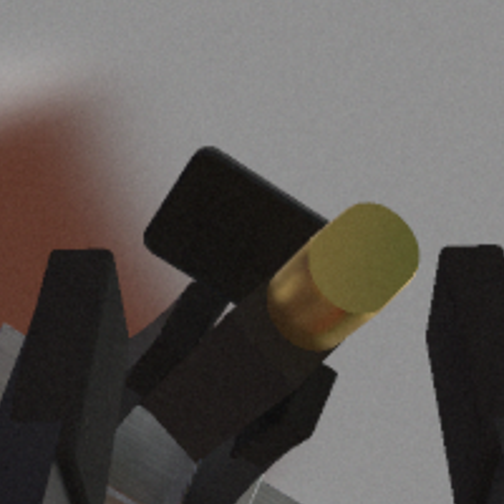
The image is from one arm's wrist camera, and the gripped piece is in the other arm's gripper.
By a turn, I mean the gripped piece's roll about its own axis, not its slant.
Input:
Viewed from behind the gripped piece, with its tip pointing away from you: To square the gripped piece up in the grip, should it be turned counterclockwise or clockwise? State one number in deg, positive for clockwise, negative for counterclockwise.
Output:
18
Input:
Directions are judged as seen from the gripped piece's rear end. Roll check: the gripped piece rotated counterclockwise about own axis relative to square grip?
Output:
yes
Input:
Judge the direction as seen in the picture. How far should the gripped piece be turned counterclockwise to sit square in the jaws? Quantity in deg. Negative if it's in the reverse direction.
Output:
18
